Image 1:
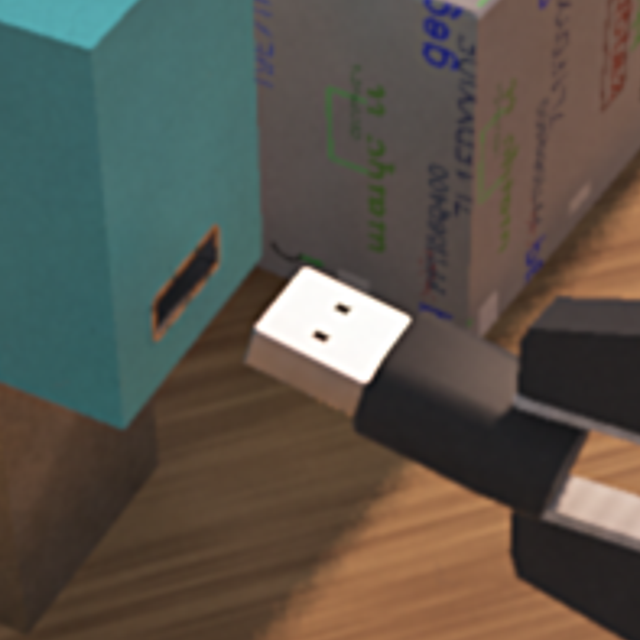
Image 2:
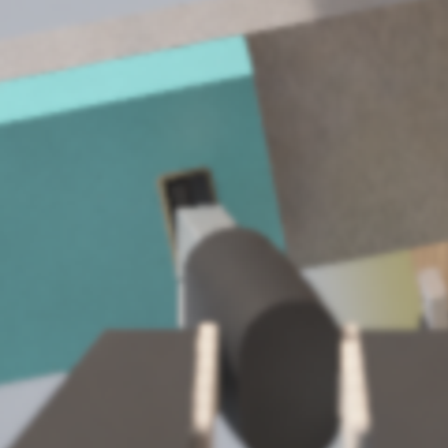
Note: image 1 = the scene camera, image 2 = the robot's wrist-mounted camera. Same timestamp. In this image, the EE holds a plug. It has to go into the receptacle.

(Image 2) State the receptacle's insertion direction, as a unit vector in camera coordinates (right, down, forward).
[-0.07, -0.34, 0.94]
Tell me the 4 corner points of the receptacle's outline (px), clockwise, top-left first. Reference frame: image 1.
(215, 227), (217, 262), (156, 337), (153, 302)
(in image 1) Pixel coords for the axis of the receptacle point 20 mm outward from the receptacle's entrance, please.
(368, 346)
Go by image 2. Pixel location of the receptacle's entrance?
(195, 229)
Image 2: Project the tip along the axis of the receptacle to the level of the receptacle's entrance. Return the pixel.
(196, 229)
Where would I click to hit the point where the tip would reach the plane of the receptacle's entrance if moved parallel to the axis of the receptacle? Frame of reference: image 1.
(185, 283)
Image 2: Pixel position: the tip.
(199, 266)
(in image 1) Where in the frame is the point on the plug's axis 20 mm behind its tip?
(460, 406)
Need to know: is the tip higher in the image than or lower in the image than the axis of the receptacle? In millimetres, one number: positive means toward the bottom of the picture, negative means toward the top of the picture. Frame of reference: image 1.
0.1
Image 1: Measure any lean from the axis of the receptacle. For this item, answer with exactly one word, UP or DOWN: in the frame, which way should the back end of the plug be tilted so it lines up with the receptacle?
UP
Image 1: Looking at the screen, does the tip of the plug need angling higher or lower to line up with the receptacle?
Lower
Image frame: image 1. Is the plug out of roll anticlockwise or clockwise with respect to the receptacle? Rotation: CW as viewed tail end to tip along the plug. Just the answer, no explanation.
Clockwise
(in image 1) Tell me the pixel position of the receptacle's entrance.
(186, 282)
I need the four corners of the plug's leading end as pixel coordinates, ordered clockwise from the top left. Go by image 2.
(175, 209), (221, 205), (223, 321), (179, 326)
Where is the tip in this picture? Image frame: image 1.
(273, 314)
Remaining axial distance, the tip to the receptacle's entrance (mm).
9.8 mm
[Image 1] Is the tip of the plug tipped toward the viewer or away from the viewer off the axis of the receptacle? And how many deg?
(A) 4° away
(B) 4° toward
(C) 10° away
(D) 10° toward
D
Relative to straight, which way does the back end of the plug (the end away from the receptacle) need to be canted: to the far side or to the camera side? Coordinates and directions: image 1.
Camera side
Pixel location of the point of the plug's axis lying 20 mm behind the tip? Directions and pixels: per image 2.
(254, 336)
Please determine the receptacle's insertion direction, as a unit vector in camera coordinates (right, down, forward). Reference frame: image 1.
[-0.85, -0.29, 0.45]
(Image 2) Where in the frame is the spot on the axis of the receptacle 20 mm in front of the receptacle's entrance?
(203, 308)
